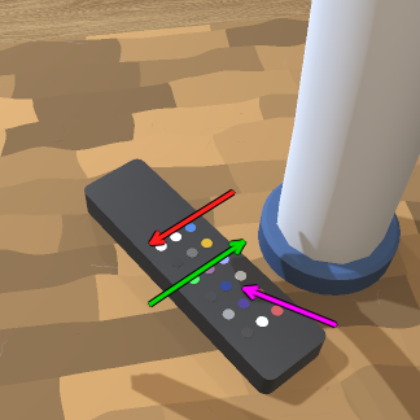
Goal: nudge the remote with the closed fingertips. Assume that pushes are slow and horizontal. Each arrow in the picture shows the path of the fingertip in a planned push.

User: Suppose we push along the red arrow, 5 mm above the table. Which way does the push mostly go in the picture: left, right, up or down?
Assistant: left

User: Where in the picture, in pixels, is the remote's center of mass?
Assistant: (195, 266)

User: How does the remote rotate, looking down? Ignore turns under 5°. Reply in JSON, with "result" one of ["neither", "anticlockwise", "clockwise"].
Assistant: {"result": "anticlockwise"}
